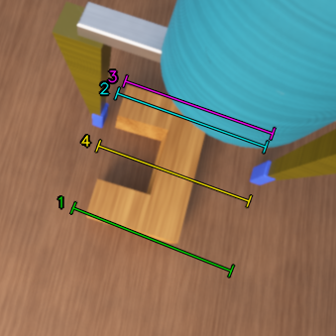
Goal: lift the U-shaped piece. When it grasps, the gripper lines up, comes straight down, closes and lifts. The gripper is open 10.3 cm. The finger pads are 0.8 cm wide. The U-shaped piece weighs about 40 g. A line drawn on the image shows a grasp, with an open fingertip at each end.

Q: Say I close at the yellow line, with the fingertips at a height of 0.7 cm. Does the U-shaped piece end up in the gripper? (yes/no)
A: yes
